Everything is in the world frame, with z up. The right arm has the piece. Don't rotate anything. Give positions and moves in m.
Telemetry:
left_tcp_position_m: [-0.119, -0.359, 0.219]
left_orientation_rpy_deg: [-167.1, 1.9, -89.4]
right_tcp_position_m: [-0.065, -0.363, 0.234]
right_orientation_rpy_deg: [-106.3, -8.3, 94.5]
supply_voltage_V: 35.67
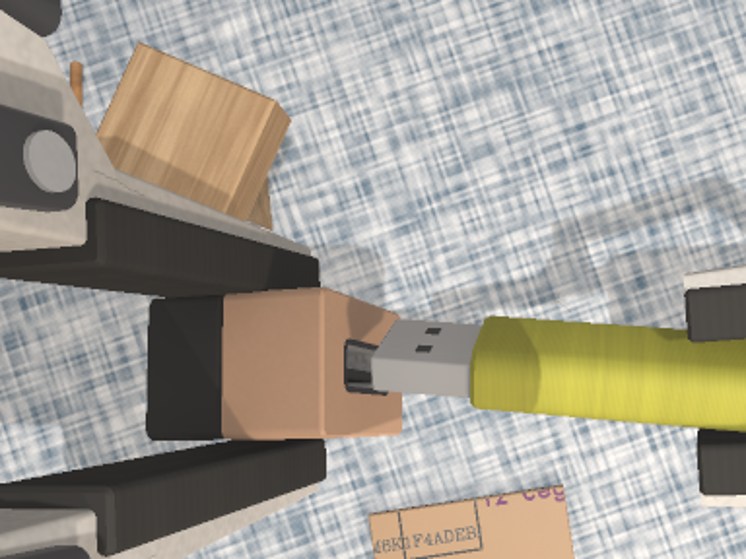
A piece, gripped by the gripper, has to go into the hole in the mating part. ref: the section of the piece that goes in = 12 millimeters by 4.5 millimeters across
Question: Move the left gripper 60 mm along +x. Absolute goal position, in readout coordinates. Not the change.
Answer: [-0.059, -0.359, 0.219]
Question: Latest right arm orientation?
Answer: [-106.3, -8.3, 94.5]
